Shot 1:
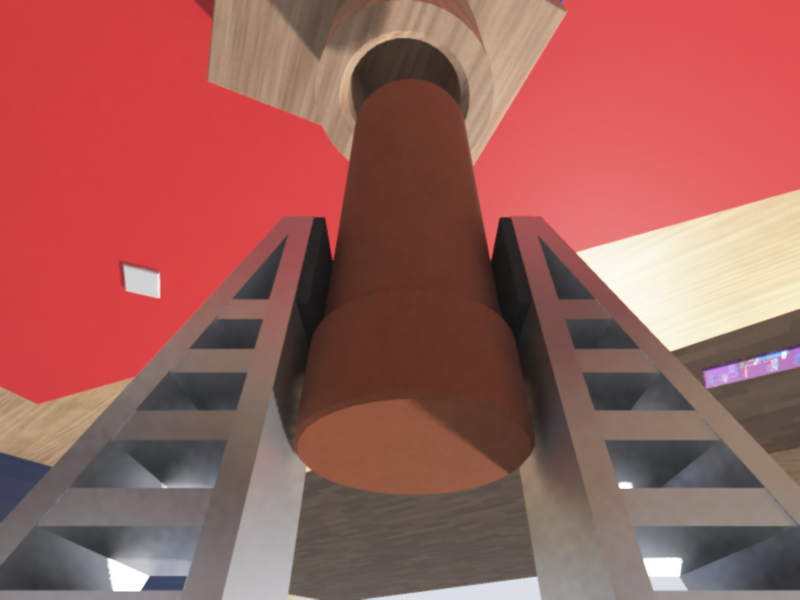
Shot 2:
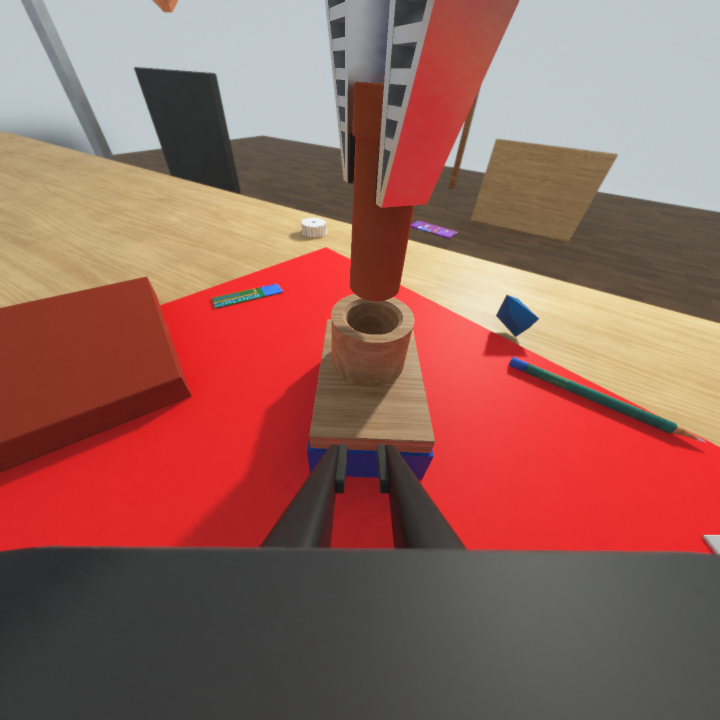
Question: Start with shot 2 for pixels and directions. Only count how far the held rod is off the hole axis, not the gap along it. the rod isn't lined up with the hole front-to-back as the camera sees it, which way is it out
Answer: back, away from the camera

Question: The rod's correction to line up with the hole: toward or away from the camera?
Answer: Toward

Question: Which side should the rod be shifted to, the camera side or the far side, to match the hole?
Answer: The camera side, 1 mm.

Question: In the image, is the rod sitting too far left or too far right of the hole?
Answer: Left
